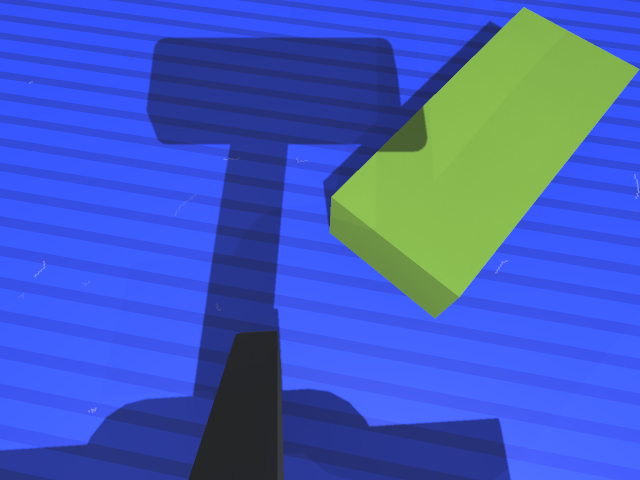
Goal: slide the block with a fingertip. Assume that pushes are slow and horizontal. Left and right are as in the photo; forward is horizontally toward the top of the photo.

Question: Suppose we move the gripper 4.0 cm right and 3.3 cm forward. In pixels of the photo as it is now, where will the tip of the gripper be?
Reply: (402, 228)

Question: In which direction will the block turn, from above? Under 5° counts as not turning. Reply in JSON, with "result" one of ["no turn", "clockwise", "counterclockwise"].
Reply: {"result": "no turn"}
